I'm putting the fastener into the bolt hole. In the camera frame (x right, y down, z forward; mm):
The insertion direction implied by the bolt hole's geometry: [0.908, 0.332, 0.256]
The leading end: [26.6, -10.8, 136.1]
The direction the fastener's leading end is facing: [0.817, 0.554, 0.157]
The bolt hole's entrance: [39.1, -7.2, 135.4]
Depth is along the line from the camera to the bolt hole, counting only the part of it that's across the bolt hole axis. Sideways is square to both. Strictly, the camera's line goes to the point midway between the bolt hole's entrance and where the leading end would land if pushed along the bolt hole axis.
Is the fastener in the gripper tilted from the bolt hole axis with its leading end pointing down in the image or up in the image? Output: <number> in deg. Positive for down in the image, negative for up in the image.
13

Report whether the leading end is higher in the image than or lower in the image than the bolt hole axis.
Lower

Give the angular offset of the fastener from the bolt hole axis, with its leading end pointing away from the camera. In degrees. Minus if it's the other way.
-8

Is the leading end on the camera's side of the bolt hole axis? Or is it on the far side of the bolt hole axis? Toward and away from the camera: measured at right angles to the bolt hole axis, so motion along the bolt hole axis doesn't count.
Far side
